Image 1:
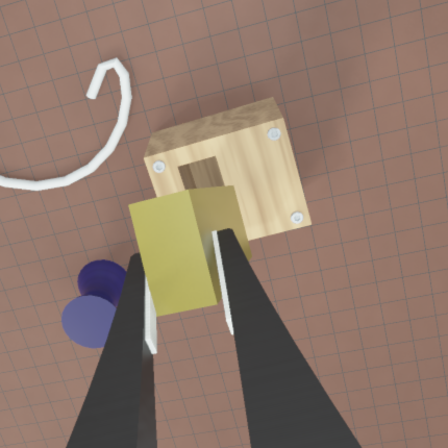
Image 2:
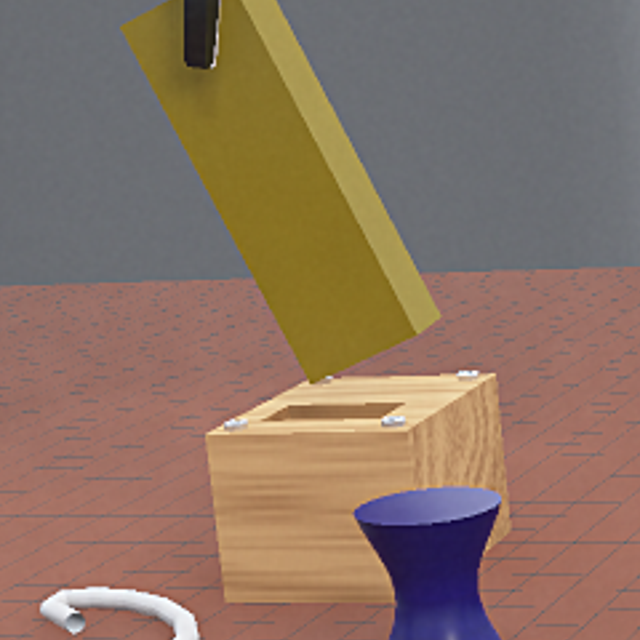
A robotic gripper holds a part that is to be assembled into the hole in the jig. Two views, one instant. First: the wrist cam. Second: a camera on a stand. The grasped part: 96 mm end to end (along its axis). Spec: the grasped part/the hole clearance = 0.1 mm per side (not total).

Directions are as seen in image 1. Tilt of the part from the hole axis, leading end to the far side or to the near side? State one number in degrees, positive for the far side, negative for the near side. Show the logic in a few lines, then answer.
Leading end at (223, 225)
50 mm back along its center line: (202, 236)
If it were straight, that would be at (226, 285)
The difference has a component of 44.3 px to the near side
At about 2.59 px/mm, that's 44.3 / 2.59 = 17.1 mm
Its rear end leans asin(17.1 / 50) = 20° that way, so its leading end points to the far side
Final answer: 20
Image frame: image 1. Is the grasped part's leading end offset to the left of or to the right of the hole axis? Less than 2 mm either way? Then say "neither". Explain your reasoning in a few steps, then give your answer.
Leading end at (223, 225), hole at (206, 193)
Gap along the axis ≈ 13.9 mm
Pushed straight in, it lands at (222, 212)
Its miss has a component of 15.4 px right
Scale that way ≈ 2.25 px/mm
Offset = 15.4 / 2.25 = 6.8 mm
Final answer: right
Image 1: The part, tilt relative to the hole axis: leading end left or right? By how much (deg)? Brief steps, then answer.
Leading end at (223, 225)
50 mm back along its center line: (202, 236)
If it were straight, that would be at (226, 285)
The difference has a component of 23.2 px left
At about 2.92 px/mm, that's 23.2 / 2.92 = 7.9 mm
Its rear end leans asin(7.9 / 50) = 9° that way, so its leading end points right
Final answer: right, 9 degrees
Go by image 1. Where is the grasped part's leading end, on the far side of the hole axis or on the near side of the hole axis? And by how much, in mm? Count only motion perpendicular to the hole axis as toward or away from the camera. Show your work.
Image 1: leading end at (223, 225), hole at (206, 193)
Image 2: leading end at (376, 350), hole at (334, 411)
Let g be the gap along the axis, d the offset away from image 1's camera, and s the offset to the right in image 1
s ≈ 6.8 mm
In image 1 it looks 13.7 mm out along the axis: 0.37 g + 0.93 d - 0.03 s = 13.7
In image 2 it looks 13.5 mm out along the axis: 0.98 g - 0.12 d + 0.15 s = 13.5
Solving: g = 13.9 mm, d = 9.4 mm
Final answer: far side, 9.4 mm
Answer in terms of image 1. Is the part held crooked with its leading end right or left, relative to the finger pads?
right
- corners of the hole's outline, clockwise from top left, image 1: (177, 166), (215, 155), (235, 219), (197, 228)
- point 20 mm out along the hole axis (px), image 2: (325, 330)
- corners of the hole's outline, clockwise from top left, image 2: (259, 421), (289, 405), (407, 402), (380, 418)
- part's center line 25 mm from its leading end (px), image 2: (328, 258)
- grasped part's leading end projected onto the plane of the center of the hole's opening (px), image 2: (382, 406)
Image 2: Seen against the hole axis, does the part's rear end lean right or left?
left
